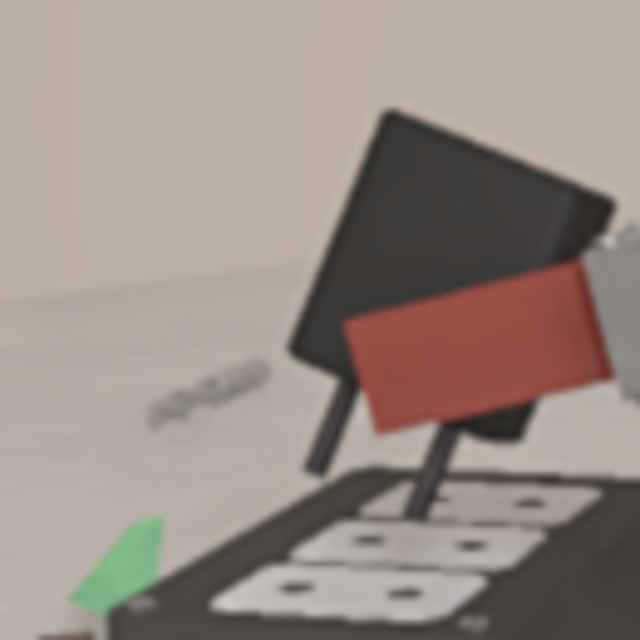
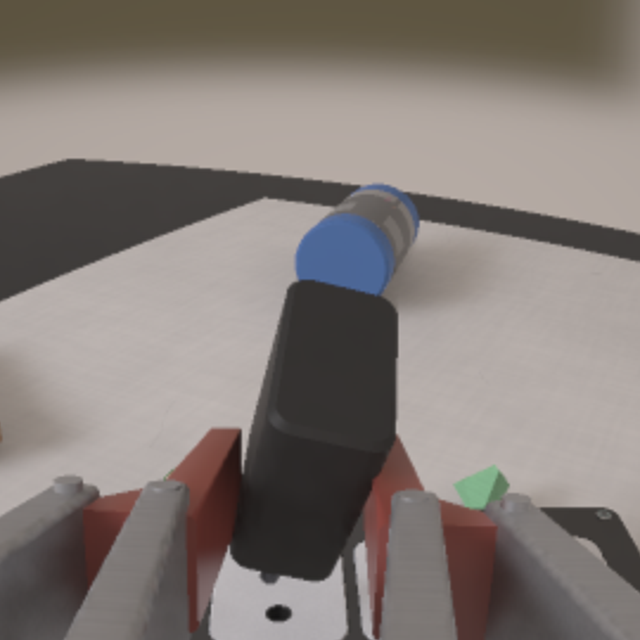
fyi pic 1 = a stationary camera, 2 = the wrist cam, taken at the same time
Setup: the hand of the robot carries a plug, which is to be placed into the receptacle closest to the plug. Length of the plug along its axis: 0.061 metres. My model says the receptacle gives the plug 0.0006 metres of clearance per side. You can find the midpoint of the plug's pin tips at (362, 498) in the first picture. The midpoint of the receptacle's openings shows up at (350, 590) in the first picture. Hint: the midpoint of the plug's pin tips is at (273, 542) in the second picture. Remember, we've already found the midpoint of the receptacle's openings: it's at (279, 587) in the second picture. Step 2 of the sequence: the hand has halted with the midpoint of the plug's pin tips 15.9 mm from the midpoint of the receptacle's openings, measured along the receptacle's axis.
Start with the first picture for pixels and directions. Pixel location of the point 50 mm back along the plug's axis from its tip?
(477, 215)
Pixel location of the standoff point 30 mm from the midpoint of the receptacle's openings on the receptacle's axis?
(347, 411)
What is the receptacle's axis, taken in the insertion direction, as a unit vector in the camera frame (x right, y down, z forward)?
[0.01, 1.00, 0.09]
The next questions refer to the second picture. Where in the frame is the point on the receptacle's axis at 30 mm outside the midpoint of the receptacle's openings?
(278, 483)
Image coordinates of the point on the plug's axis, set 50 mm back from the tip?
(324, 396)
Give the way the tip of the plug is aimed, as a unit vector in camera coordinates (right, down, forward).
[-0.23, 0.61, 0.75]
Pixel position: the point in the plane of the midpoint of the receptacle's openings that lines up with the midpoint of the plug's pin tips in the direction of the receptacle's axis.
(274, 595)
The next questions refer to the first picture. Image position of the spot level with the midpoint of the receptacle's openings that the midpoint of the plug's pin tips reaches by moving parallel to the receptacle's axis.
(364, 593)
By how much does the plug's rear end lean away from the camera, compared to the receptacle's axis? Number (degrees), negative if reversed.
+4
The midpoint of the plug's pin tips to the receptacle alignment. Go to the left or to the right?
Left
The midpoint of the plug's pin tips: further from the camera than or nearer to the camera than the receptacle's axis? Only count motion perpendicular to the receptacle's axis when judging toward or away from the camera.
Nearer
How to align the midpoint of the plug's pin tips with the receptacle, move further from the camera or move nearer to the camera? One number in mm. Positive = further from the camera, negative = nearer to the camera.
+2.0
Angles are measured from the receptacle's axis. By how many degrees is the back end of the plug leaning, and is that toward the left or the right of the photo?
23°, toward the right.
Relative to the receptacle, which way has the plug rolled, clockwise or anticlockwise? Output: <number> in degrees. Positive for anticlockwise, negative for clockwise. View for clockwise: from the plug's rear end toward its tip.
-4
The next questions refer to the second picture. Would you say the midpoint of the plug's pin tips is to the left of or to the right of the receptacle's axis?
Left
